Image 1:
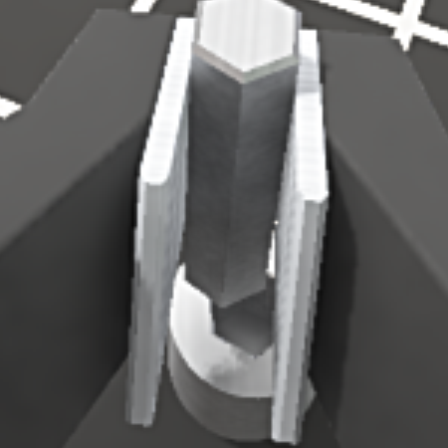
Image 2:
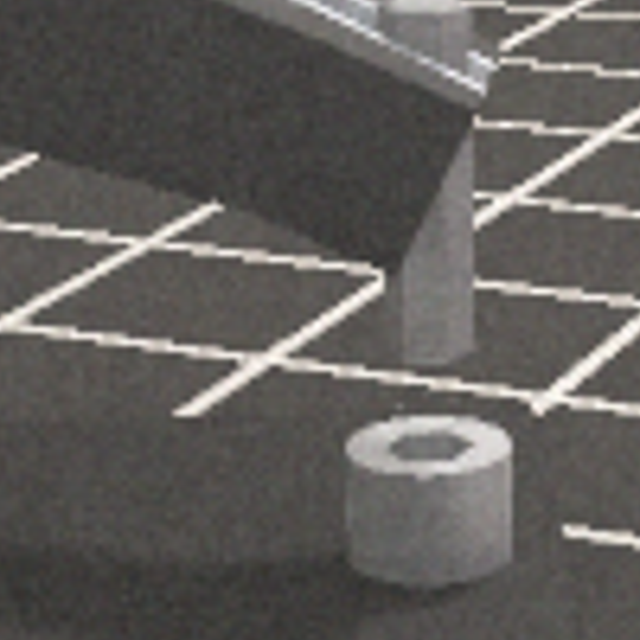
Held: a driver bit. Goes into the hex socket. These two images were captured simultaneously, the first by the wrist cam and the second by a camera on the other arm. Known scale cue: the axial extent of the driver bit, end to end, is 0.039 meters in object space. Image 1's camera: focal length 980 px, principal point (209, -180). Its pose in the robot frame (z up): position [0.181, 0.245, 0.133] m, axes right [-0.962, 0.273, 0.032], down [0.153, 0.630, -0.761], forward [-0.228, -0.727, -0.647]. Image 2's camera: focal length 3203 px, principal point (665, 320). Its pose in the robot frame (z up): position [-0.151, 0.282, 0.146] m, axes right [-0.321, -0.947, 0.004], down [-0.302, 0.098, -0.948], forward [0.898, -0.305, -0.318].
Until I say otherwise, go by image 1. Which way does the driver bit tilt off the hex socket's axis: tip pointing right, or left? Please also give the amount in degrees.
0°
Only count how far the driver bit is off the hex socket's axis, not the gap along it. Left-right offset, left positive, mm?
3 mm
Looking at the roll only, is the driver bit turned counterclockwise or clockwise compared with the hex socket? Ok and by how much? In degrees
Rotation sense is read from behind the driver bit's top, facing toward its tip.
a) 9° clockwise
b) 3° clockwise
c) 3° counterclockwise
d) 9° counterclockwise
a
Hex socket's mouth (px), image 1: (251, 307)
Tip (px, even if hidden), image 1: (225, 263)
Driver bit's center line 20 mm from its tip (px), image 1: (235, 157)
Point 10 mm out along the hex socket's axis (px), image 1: (257, 264)
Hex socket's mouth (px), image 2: (428, 445)
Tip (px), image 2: (431, 353)
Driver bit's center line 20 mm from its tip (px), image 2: (427, 173)
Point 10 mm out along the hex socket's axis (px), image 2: (426, 356)
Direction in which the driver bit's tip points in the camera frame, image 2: [0.00, 0.95, 0.32]
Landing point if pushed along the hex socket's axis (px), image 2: (432, 434)
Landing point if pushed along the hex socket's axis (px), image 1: (222, 303)
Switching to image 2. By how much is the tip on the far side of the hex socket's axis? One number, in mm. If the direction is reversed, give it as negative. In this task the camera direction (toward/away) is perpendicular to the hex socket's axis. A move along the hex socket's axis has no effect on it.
3
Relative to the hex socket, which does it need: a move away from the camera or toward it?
toward
